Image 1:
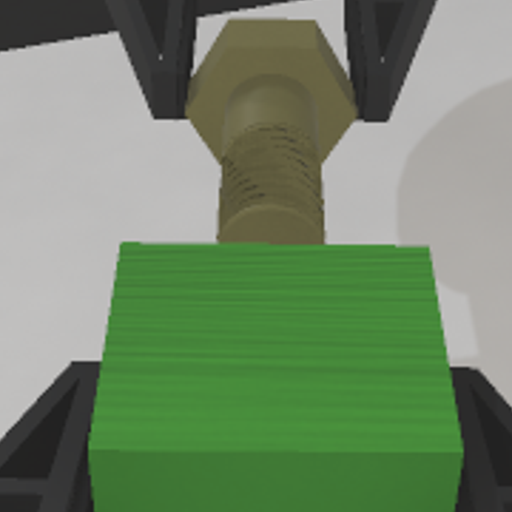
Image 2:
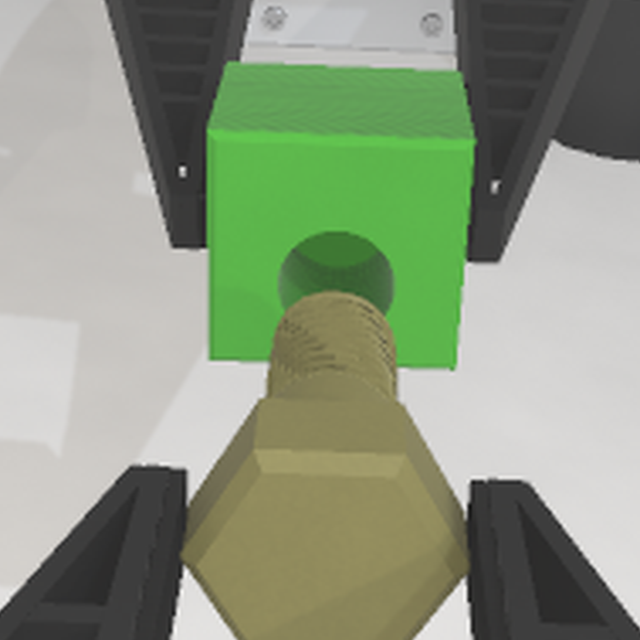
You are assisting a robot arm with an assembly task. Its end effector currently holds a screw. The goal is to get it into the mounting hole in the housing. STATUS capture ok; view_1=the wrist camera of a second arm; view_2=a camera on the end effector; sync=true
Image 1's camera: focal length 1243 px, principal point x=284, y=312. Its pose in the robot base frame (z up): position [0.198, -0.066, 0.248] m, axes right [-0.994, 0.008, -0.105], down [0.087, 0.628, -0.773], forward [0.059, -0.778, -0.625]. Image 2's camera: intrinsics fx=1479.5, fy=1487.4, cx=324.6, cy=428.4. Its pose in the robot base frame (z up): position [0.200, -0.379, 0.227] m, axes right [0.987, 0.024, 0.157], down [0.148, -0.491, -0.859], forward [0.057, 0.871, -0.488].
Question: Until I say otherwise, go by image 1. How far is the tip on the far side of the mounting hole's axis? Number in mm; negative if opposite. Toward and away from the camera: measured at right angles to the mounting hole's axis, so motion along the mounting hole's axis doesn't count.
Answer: -2.2

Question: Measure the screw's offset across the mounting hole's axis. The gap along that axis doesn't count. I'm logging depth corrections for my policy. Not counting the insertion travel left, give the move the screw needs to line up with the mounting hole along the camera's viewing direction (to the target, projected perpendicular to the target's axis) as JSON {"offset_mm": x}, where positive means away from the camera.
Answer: {"offset_mm": 2.2}
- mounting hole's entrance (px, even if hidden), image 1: x=271, y=374
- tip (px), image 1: x=271, y=251
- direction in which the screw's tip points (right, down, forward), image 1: [0.01, 0.63, -0.77]
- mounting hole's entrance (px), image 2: x=336, y=286
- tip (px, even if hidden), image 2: x=333, y=345
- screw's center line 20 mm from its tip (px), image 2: x=330, y=422
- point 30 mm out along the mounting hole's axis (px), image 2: x=332, y=384
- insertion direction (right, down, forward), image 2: [0.02, -0.49, 0.87]
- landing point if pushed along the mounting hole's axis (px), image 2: x=336, y=271
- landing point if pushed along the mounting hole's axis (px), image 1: x=271, y=361
